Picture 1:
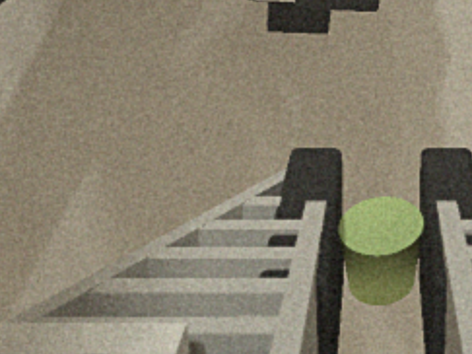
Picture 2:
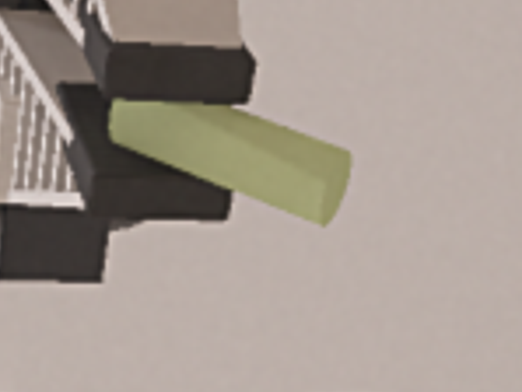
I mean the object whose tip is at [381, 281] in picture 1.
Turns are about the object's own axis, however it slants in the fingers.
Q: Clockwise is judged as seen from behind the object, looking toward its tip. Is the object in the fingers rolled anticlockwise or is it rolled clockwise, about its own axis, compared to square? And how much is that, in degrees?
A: anticlockwise, 8 deg
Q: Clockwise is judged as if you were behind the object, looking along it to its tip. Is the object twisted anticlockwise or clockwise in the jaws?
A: anticlockwise
